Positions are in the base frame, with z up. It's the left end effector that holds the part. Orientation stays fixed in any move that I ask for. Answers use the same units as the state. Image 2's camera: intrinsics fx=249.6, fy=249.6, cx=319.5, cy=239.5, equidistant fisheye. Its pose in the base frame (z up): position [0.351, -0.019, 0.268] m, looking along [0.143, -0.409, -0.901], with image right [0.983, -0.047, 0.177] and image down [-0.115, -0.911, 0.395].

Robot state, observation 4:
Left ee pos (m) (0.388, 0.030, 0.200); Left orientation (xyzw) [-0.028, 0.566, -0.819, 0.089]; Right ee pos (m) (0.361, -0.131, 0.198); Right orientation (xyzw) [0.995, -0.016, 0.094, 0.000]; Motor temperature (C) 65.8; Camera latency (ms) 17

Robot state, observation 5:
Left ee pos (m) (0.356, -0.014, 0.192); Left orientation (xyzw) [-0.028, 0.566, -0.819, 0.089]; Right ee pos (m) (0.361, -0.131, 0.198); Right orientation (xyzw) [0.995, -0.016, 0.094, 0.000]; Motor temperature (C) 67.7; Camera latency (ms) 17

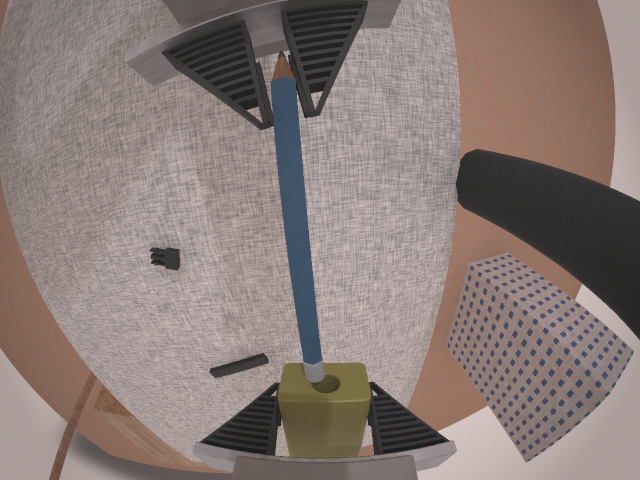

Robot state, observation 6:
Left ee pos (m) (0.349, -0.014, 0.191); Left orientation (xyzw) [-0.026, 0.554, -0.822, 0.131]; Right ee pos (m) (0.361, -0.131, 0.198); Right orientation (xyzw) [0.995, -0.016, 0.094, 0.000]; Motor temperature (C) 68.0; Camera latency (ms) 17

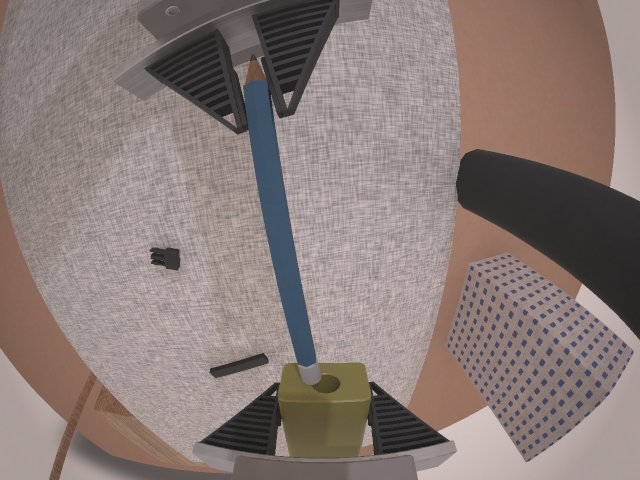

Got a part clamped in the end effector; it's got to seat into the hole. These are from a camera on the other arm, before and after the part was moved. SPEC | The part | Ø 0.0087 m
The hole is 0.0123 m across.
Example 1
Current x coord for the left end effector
0.349 m
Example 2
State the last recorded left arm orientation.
[-0.026, 0.554, -0.822, 0.131]
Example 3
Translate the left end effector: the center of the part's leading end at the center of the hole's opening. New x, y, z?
(0.355, -0.016, 0.193)
